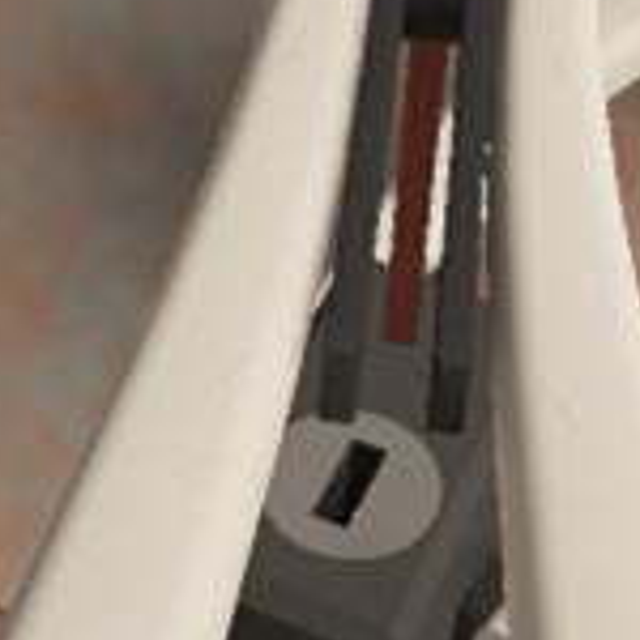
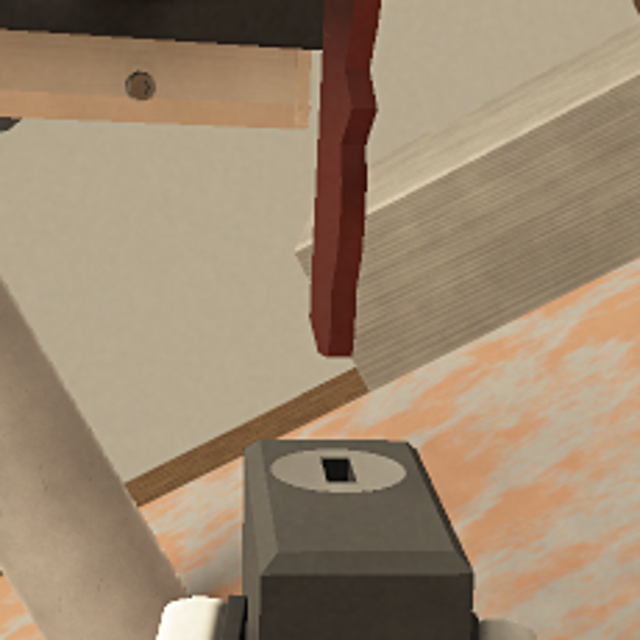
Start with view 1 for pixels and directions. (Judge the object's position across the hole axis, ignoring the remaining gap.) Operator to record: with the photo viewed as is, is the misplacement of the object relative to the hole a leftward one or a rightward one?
Rightward
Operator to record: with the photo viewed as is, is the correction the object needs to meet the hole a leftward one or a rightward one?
Leftward
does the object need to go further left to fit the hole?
yes
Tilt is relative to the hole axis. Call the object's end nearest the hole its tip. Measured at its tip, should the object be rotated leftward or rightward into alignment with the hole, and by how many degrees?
Leftward, 2°
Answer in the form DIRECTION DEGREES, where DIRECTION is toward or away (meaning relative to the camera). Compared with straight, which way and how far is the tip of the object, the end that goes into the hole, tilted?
away 3
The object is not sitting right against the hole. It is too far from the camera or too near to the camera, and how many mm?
Too far from the camera, by 2.9 mm.
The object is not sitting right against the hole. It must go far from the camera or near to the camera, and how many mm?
Near to the camera, by 2.9 mm.
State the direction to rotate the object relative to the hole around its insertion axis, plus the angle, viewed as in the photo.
clockwise, 18°
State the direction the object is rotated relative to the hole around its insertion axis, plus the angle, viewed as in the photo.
counterclockwise, 18°
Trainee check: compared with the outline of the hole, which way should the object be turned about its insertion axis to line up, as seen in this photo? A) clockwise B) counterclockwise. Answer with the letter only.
A
